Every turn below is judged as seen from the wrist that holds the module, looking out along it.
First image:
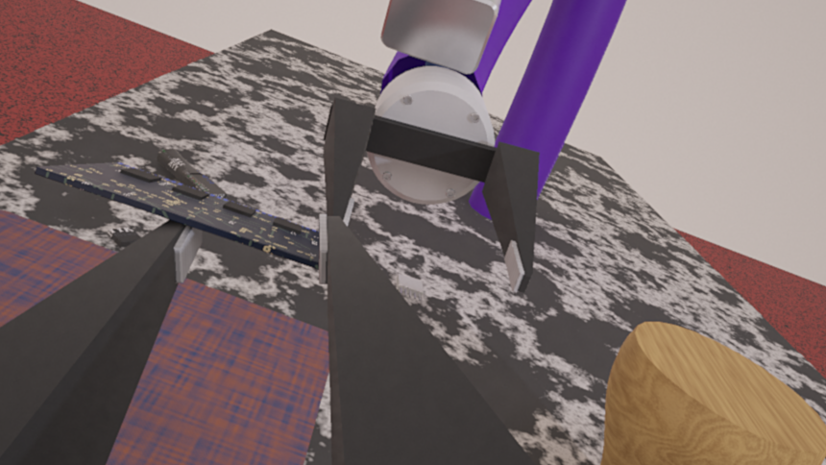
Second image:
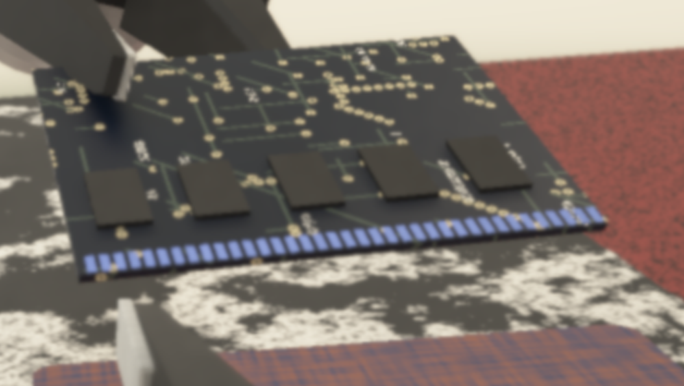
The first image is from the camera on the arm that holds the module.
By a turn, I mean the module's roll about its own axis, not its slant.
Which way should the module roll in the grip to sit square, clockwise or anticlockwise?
anticlockwise
